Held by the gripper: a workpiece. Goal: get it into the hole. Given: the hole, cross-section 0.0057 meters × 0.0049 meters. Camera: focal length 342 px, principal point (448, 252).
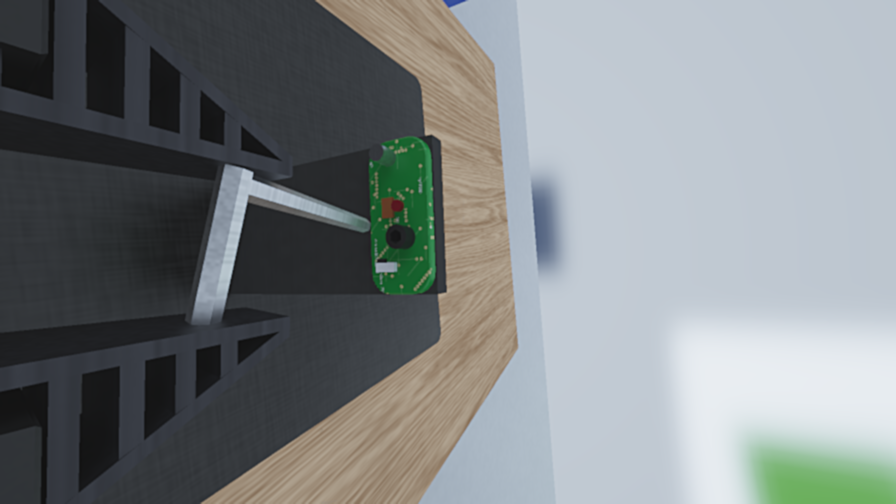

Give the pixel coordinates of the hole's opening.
(395, 236)
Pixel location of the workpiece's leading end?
(364, 225)
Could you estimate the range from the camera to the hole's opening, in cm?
13.5 cm
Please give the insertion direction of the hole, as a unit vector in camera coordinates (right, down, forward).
[0.44, 0.02, 0.90]
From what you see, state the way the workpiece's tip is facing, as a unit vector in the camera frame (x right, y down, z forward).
[0.08, 0.03, 1.00]
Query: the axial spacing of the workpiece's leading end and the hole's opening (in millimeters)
12.6 mm
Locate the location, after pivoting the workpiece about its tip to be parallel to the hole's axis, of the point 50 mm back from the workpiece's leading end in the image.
(223, 206)
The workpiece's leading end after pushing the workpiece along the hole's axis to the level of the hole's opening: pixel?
(385, 228)
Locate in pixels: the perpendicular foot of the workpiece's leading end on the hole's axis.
(375, 234)
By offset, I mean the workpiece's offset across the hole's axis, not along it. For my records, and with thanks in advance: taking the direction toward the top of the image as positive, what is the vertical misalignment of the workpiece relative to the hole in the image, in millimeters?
+2.7 mm
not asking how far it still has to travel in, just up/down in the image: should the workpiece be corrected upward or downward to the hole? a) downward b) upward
a
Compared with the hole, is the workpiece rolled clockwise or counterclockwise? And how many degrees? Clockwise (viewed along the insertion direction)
Clockwise, 14°
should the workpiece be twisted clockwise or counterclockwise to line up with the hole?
counterclockwise
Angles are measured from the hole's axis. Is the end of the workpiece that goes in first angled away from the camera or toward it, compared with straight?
away
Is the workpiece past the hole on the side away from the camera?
Yes
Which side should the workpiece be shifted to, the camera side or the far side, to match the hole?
The camera side, 5.1 mm.
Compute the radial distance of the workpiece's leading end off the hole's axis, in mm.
5.7 mm
